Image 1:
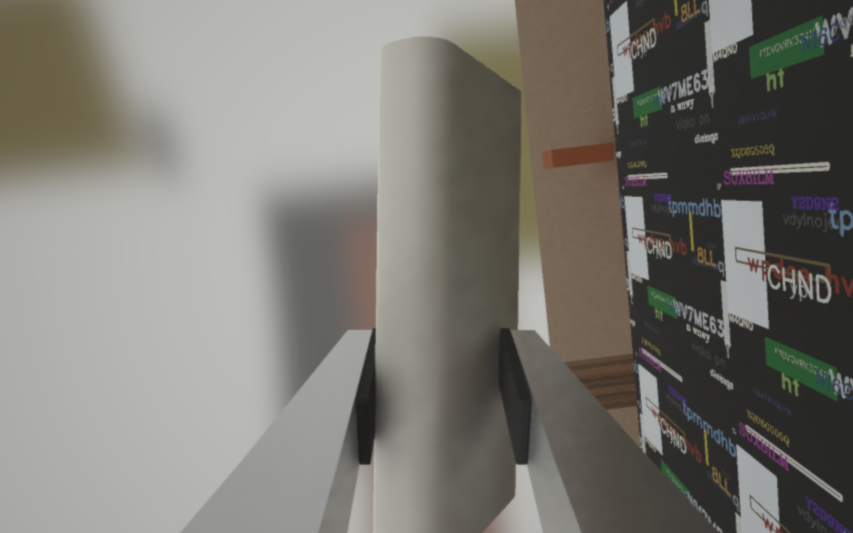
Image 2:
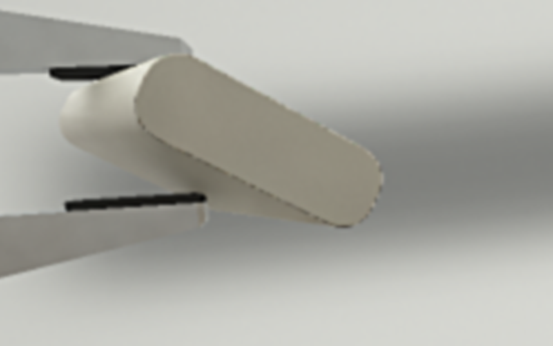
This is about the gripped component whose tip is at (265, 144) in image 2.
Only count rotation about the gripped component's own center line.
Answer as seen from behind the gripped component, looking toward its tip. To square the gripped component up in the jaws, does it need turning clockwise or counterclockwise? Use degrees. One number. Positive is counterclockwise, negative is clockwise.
-30

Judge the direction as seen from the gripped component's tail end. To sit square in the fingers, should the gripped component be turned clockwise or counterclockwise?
clockwise

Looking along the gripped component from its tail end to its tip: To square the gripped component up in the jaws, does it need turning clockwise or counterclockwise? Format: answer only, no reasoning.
clockwise

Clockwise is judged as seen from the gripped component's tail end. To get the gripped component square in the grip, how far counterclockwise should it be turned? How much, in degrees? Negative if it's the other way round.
-30
